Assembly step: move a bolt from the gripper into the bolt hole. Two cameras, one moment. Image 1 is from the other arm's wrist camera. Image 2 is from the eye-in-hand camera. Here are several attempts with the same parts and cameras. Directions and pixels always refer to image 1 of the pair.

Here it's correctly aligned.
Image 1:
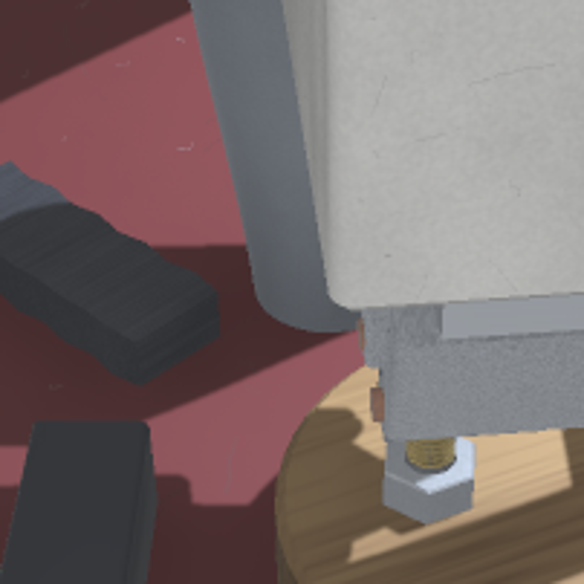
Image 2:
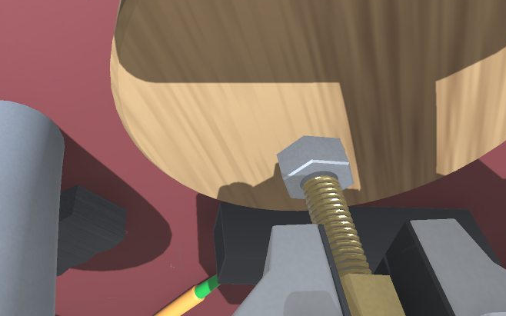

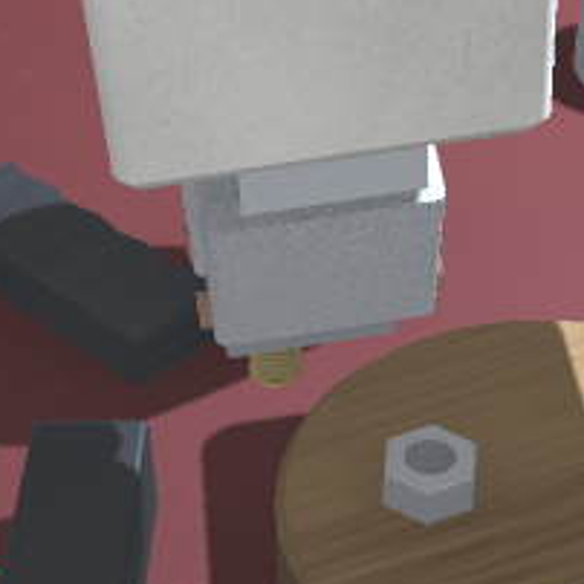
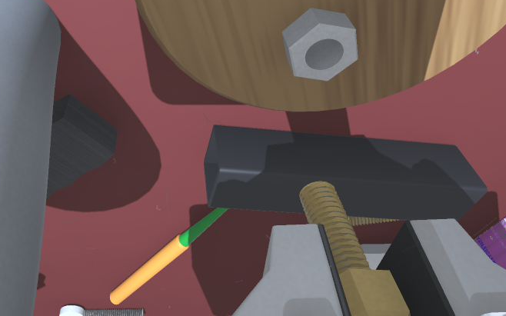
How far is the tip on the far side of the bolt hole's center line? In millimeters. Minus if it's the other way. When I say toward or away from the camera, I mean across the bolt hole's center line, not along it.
-1.3
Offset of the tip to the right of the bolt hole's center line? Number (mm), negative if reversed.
-24.3
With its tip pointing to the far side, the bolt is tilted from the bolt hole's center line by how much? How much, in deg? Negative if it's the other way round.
0.1
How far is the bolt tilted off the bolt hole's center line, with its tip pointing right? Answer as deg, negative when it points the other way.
-4.6
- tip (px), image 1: (274, 371)
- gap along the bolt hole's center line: 18.5 mm

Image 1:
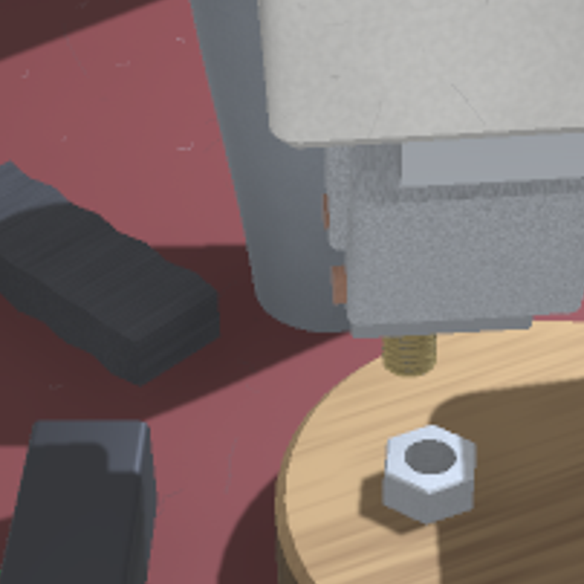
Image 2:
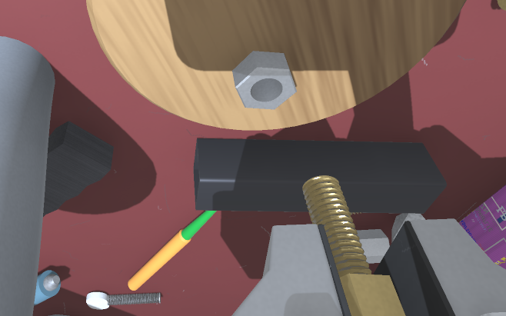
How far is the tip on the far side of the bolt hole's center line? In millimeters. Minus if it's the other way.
-8.2
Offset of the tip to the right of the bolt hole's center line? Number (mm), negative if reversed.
-3.9
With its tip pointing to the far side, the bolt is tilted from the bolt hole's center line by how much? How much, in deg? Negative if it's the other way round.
0.0
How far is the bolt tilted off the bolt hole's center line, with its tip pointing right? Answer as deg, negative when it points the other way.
0.0
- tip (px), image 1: (408, 361)
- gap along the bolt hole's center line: 26.0 mm

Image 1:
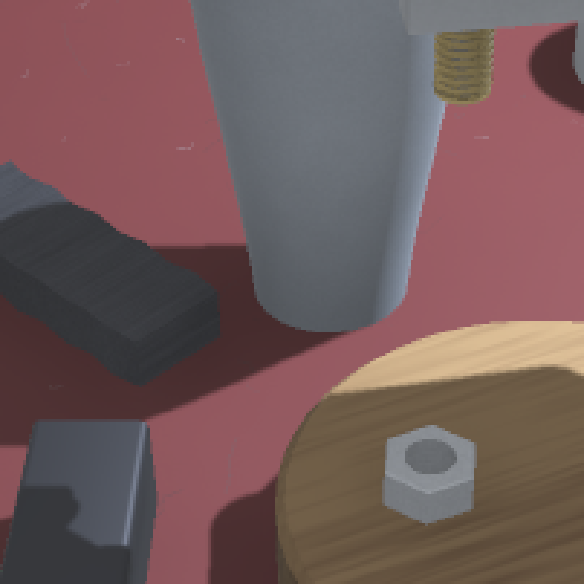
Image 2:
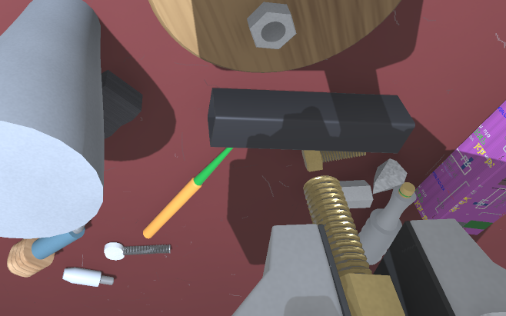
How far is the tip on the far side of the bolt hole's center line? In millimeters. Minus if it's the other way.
2.3
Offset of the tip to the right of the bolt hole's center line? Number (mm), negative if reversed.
1.5
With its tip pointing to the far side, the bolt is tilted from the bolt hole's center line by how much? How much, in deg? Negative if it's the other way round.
-0.4
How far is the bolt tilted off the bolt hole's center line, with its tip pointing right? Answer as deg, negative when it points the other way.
0.8
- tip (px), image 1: (462, 90)
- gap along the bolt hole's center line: 63.5 mm

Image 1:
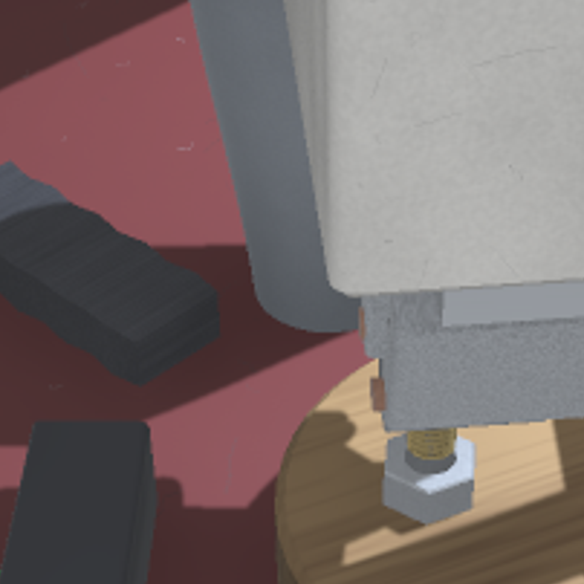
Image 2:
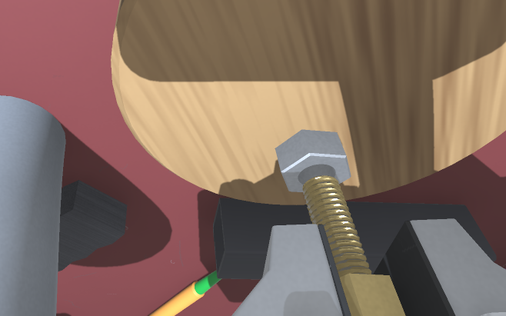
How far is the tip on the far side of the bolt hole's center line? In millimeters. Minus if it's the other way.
0.0
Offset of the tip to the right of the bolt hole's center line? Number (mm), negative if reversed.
0.0
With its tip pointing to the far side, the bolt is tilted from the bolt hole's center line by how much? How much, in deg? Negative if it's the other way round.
0.0
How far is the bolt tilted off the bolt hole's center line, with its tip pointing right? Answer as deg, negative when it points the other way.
0.0
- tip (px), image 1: (431, 444)
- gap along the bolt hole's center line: 2.6 mm

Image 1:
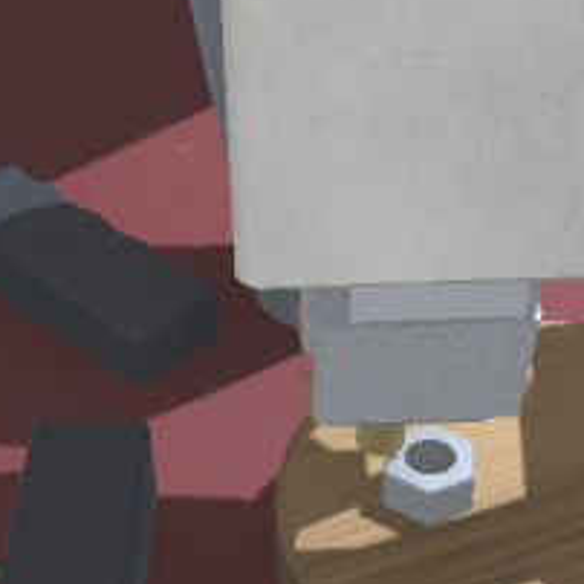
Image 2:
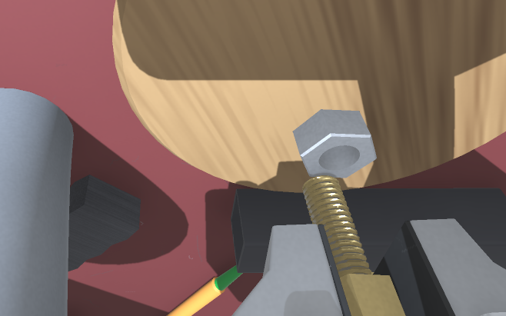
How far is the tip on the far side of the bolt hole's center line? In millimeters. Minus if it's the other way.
2.1
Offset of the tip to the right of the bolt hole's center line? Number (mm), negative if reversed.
-8.1
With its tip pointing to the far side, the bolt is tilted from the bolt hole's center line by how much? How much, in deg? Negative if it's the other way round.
0.0
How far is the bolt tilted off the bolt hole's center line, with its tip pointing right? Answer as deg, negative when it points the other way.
0.0
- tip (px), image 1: (380, 441)
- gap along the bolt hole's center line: 1.1 mm
